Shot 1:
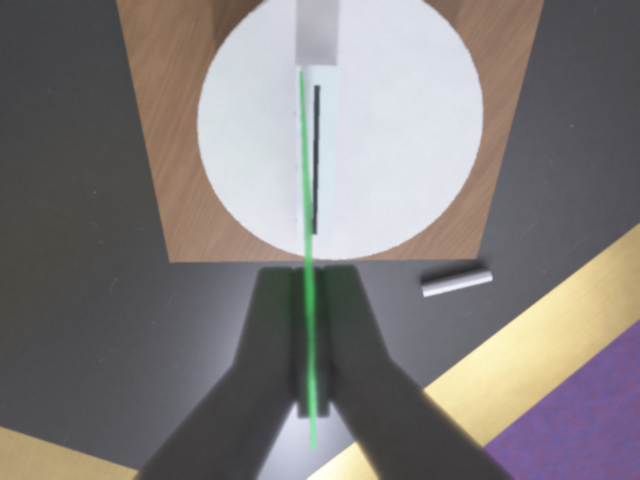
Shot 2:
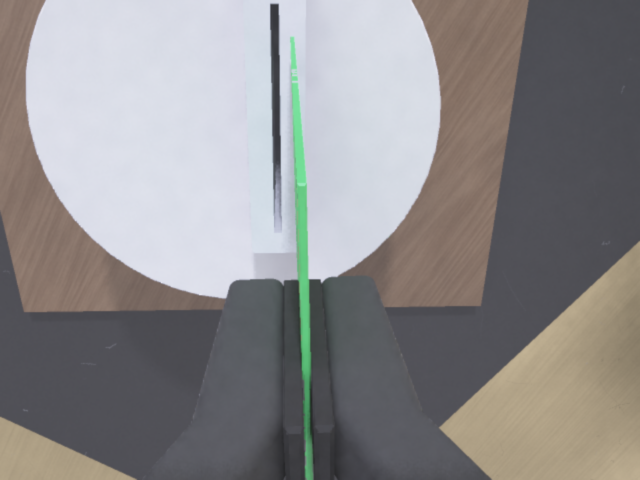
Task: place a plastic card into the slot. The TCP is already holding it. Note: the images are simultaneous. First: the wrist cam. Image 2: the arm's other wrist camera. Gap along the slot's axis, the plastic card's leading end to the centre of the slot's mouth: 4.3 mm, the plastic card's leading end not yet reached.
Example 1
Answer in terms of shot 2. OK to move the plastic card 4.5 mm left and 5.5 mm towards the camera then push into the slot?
Yes. It's already straight, so go ahead.
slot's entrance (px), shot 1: (315, 167)
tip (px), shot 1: (303, 156)
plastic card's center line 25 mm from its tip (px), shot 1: (304, 189)
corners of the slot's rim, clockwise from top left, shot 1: (313, 86), (320, 86), (317, 234), (312, 234)
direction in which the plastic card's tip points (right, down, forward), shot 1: [-0.05, -0.53, 0.85]
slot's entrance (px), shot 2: (276, 127)
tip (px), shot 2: (295, 156)
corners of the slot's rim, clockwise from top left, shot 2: (269, 5), (279, 5), (281, 231), (274, 231)
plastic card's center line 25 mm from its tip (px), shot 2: (297, 197)
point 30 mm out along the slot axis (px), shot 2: (274, 172)
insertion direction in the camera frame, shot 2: [-0.05, -0.45, 0.89]
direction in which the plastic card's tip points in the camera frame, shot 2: [-0.05, -0.45, 0.89]
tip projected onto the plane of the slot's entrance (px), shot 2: (295, 150)
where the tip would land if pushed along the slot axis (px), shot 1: (302, 152)
